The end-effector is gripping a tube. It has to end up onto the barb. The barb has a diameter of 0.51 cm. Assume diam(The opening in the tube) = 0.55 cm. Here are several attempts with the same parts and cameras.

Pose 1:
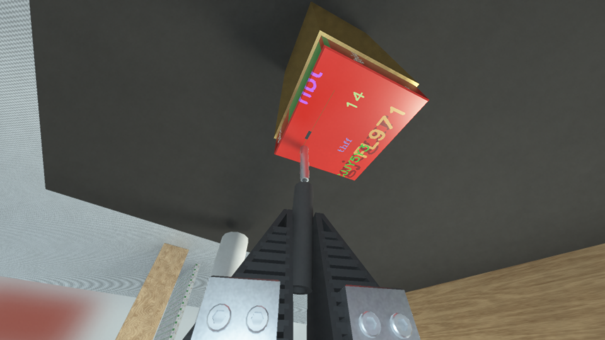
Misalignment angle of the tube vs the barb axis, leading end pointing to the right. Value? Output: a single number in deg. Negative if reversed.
3
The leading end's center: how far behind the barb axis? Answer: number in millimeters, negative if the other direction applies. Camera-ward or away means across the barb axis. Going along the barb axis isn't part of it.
1.2
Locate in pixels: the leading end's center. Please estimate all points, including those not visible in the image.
(304,187)
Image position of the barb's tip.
(304,180)
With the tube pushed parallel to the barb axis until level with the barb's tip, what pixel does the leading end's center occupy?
(303,181)

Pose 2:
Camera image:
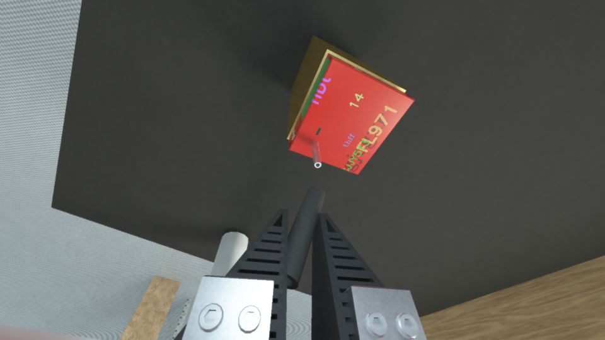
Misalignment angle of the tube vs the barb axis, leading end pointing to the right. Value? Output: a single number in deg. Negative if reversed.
17
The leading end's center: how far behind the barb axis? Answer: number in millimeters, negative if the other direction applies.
-0.9
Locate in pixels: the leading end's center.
(316,193)
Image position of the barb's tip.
(317,165)
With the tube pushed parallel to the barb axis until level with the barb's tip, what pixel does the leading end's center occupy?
(312,164)

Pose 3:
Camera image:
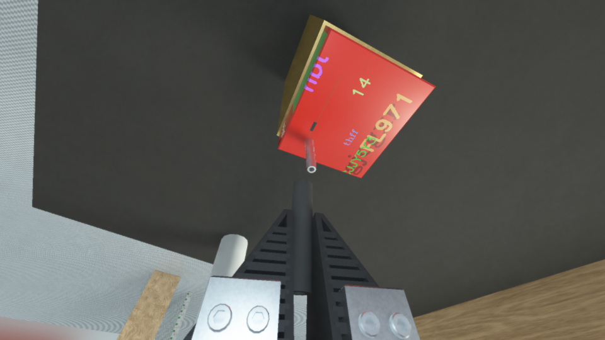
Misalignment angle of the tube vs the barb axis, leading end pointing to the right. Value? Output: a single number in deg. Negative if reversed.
4
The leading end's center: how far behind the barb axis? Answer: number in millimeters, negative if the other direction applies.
6.5
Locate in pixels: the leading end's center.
(302,184)
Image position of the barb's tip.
(311,169)
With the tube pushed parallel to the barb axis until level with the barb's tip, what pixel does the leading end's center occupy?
(302,180)

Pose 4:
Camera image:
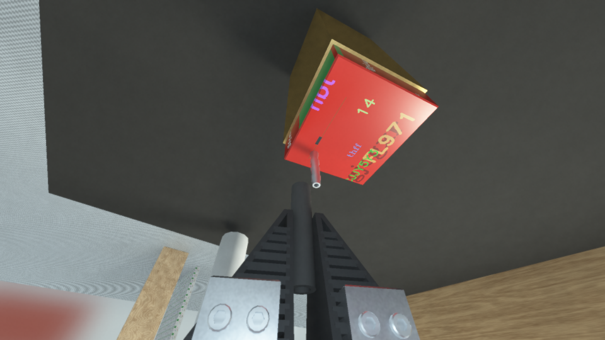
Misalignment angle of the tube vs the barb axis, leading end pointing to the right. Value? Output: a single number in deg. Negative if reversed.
-1
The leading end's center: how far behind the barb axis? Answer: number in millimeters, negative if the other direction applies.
-1.9
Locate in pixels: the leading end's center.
(300,187)
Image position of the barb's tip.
(316,185)
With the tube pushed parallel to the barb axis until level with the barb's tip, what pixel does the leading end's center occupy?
(300,183)

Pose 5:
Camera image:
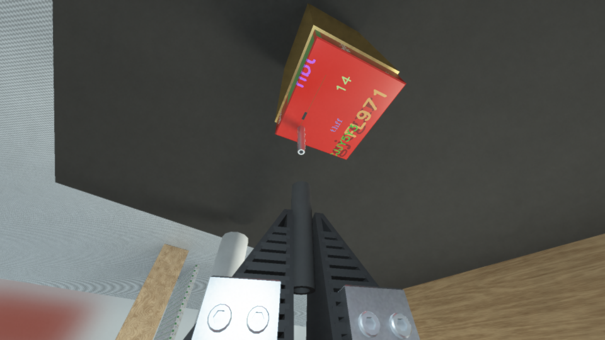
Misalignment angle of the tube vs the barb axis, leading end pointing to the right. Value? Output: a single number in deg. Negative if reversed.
0
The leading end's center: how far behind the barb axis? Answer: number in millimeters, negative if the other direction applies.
0.0
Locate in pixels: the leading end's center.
(301,187)
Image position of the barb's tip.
(301,152)
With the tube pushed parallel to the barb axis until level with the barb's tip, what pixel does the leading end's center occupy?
(301,152)

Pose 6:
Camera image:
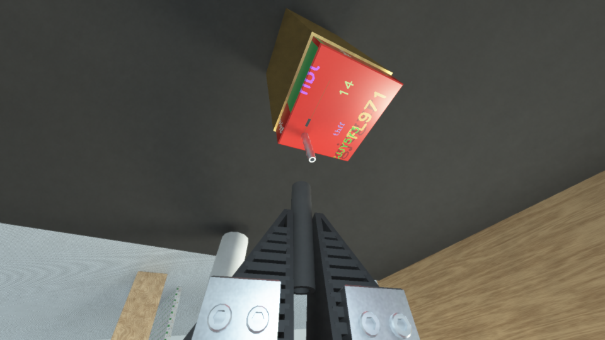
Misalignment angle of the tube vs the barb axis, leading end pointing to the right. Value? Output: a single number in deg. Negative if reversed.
9
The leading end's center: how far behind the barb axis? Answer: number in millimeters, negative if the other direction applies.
-4.1
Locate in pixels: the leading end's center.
(301,187)
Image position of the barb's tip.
(312,159)
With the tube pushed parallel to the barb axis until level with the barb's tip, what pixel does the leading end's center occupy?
(294,158)

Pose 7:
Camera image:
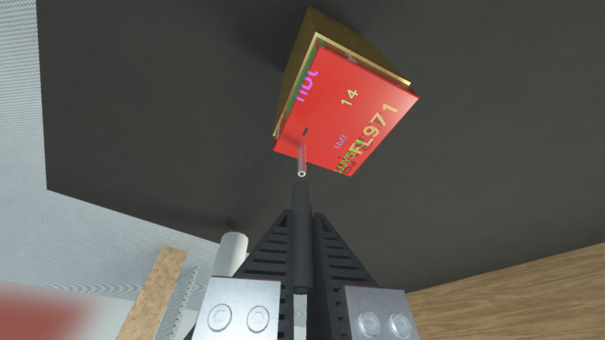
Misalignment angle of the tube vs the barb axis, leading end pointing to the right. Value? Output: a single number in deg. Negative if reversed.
0
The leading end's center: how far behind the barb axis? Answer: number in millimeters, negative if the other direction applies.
-0.1
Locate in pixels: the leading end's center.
(301,187)
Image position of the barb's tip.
(301,173)
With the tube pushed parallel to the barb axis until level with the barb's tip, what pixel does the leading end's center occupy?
(301,173)

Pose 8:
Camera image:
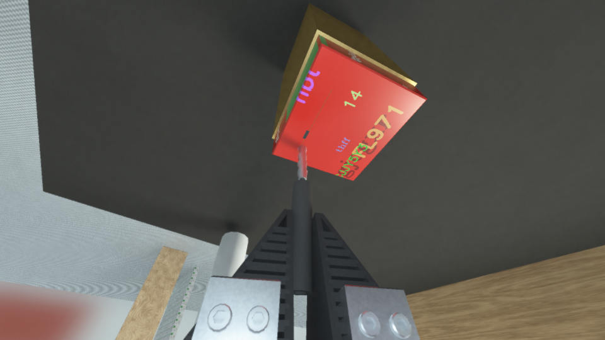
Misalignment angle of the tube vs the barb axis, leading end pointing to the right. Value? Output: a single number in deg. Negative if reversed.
2
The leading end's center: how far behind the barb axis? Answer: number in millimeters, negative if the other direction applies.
0.0
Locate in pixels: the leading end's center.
(302,184)
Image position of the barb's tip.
(302,179)
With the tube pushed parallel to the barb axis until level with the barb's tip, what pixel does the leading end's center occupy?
(302,179)
